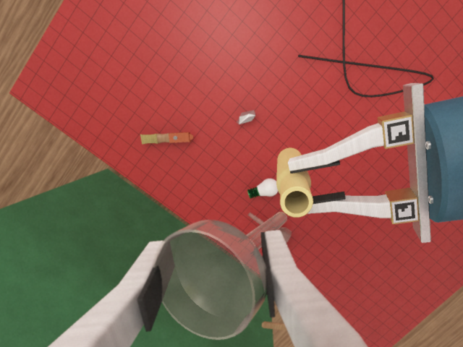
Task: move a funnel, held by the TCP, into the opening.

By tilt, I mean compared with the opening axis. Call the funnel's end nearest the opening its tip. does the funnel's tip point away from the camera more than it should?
yes
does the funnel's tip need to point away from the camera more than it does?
no
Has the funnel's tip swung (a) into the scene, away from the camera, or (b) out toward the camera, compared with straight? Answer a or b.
a
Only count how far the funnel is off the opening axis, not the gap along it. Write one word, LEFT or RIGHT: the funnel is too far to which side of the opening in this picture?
LEFT
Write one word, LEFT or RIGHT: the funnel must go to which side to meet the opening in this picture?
RIGHT
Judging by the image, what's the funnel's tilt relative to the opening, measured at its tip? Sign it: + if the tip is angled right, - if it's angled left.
19°
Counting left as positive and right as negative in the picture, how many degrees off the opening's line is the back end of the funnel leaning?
19°
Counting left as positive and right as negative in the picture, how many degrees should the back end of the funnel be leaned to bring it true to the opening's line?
-19°
